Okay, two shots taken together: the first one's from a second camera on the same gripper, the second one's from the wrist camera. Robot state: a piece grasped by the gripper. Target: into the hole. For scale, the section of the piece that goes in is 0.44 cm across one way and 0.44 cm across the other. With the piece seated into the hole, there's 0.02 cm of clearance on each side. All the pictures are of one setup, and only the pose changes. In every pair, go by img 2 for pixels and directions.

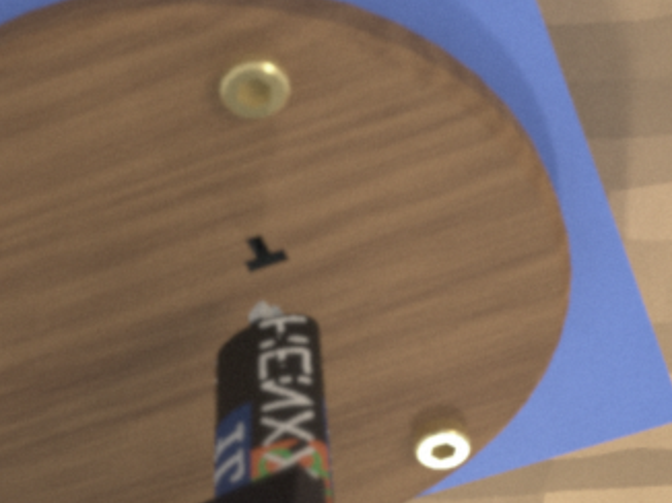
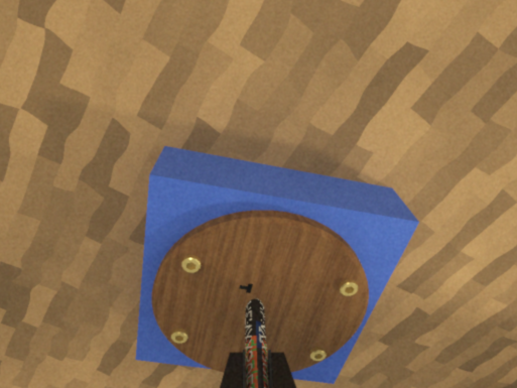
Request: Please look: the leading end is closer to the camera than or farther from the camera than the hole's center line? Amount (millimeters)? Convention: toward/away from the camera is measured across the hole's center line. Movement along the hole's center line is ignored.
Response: farther, 1.9 mm
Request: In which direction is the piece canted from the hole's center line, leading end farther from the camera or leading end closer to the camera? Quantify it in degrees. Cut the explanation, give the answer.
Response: closer, 1°
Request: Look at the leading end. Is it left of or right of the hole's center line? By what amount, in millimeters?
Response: right, 3.2 mm
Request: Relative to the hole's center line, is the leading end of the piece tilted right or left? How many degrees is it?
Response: 0°
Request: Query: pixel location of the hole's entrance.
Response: (245, 287)
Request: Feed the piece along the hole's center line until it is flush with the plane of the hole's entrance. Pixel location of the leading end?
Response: (254, 291)

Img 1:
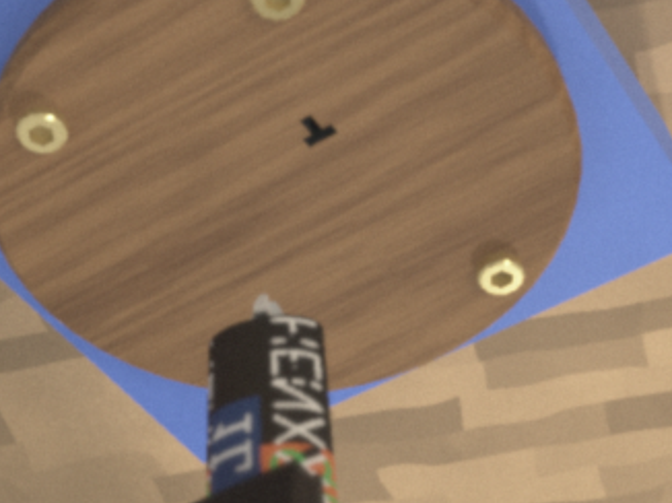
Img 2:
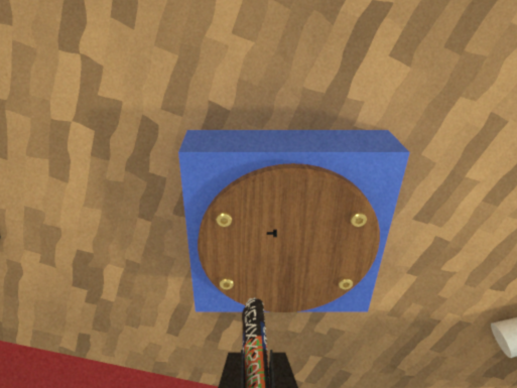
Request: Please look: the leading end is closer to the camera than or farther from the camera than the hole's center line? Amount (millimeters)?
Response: farther, 1.6 mm
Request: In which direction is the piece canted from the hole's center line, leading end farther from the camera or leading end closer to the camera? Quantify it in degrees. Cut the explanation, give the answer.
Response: 0°
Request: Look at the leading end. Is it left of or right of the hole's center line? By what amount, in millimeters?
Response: left, 9.8 mm
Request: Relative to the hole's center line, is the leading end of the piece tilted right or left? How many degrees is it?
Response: left, 1°
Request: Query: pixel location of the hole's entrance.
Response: (271, 233)
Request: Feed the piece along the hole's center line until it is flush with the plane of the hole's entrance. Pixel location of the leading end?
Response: (250, 237)

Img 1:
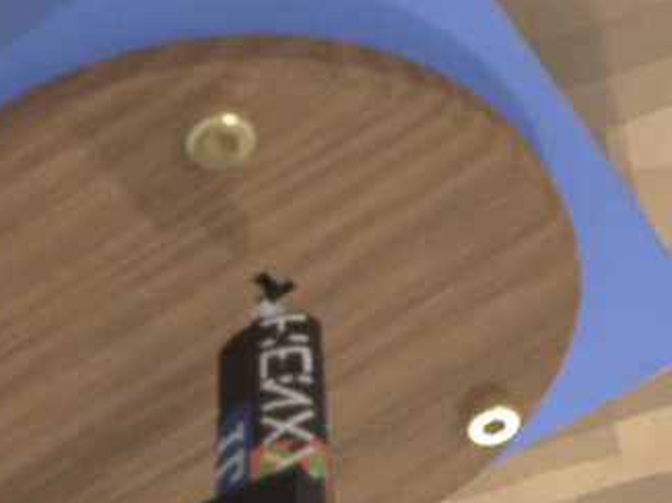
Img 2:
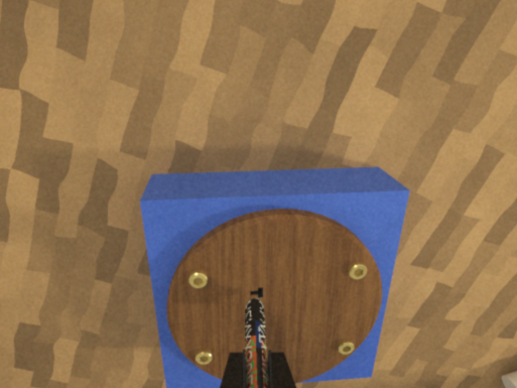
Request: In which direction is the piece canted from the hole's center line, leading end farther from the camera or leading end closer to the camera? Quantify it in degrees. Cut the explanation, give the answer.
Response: closer, 6°
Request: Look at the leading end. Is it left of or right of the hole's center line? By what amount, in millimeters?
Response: left, 1.3 mm
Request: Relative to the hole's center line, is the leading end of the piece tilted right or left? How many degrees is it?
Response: right, 6°
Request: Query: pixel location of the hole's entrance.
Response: (256, 292)
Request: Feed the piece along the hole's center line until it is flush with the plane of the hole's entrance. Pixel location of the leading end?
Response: (253, 293)

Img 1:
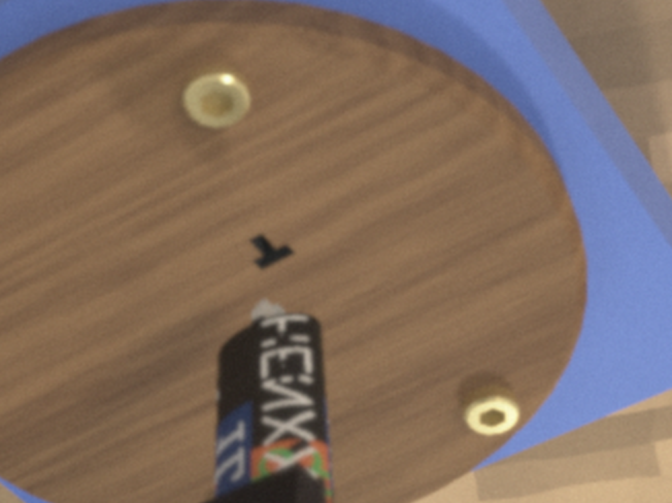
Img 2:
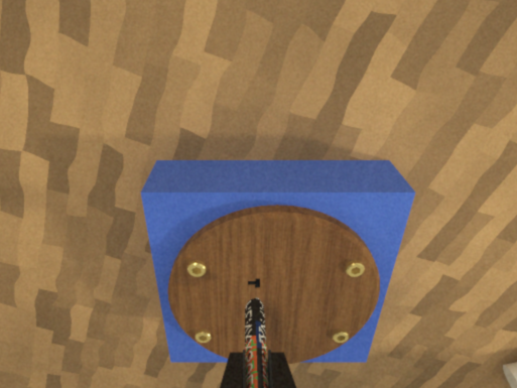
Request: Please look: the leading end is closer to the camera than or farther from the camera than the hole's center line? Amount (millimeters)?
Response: 0.0 mm
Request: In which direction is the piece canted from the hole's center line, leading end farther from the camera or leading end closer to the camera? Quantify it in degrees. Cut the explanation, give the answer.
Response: 0°
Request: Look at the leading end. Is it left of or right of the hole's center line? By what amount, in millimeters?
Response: 0.0 mm
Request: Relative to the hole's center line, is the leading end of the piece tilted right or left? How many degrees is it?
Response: 0°
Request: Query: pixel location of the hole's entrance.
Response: (253, 283)
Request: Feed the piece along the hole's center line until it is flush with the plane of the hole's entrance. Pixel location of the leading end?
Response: (253, 283)

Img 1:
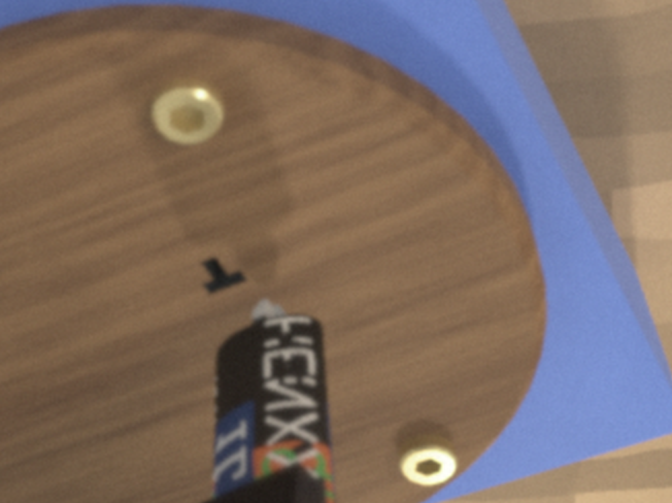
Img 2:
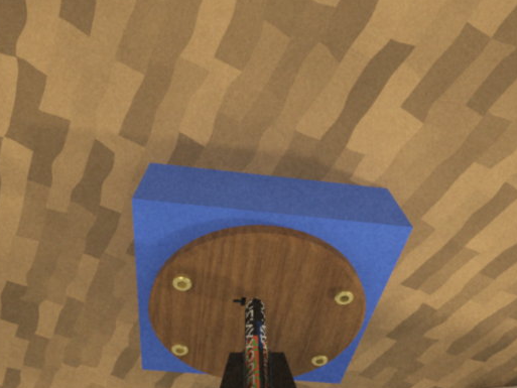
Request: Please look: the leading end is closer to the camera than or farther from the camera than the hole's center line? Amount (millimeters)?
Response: closer, 2.7 mm
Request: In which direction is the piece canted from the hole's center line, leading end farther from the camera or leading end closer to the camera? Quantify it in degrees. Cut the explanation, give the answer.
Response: farther, 1°
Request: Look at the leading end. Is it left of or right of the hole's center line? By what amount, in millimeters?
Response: right, 5.5 mm
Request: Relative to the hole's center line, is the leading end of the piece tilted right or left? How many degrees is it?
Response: 0°
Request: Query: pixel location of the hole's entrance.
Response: (239, 301)
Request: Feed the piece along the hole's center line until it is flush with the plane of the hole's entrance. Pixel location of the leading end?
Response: (254, 296)

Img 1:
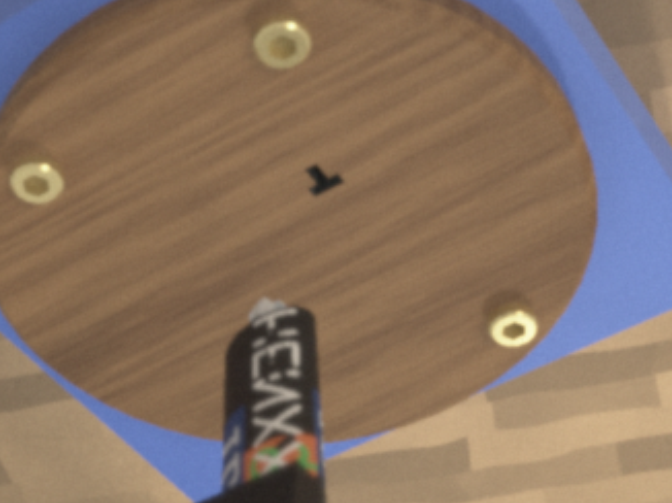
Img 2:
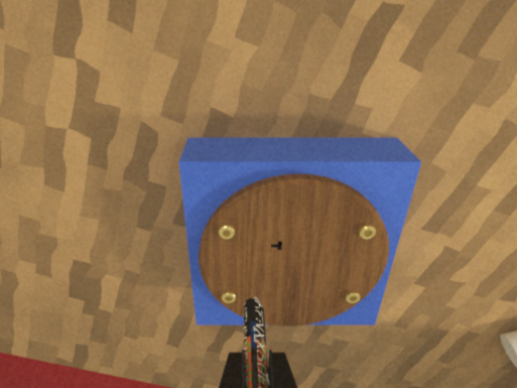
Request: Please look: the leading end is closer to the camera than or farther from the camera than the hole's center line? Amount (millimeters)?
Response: farther, 0.8 mm
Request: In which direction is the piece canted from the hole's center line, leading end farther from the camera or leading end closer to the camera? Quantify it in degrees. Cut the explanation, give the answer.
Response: closer, 1°
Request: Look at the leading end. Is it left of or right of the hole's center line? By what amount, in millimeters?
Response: left, 10.6 mm
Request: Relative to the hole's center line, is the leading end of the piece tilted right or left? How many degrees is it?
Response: 0°
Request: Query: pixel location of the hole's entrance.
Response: (276, 245)
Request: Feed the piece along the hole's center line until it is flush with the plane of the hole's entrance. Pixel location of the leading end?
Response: (252, 248)
